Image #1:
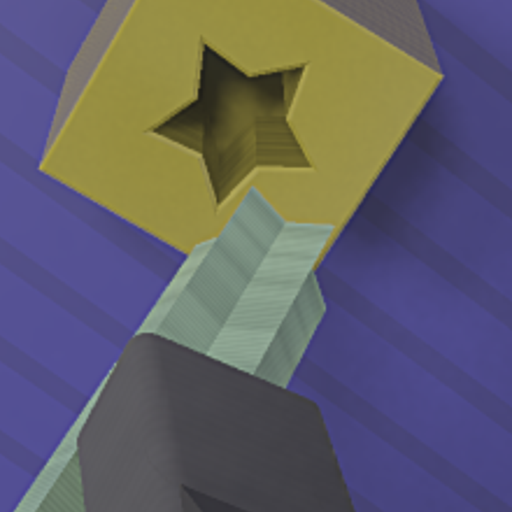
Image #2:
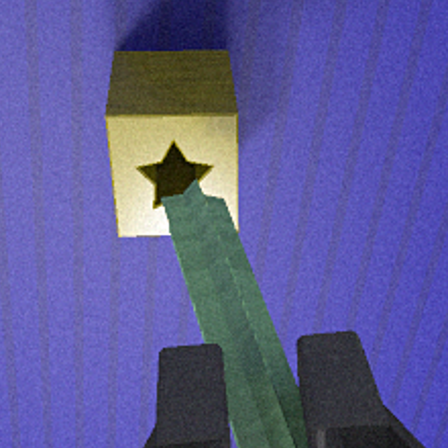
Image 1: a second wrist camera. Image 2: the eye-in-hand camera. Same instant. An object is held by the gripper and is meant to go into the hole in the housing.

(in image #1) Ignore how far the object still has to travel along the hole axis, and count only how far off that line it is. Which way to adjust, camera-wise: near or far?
Near.
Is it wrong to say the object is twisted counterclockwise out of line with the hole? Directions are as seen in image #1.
Yes
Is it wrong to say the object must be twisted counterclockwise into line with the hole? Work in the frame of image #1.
No
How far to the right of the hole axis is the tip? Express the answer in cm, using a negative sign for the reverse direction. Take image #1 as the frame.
0.26
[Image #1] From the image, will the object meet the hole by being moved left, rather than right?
Yes
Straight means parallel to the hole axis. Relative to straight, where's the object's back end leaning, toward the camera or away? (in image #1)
It's leaning away from the camera.
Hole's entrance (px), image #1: [238, 124]
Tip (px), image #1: [270, 257]
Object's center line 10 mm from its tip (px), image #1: [241, 305]
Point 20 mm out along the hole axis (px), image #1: [238, 188]
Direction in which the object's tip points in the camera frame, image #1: [0.28, -0.52, 0.81]
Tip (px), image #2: [191, 206]
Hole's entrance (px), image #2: [175, 178]
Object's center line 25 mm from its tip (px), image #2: [222, 295]
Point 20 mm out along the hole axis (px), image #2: [176, 224]
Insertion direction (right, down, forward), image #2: [-0.10, -0.64, 0.76]
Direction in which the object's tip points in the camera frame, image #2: [-0.28, -0.75, 0.60]
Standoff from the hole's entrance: 2.24 cm
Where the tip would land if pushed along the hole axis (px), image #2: [189, 155]
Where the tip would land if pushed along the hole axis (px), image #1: [266, 179]
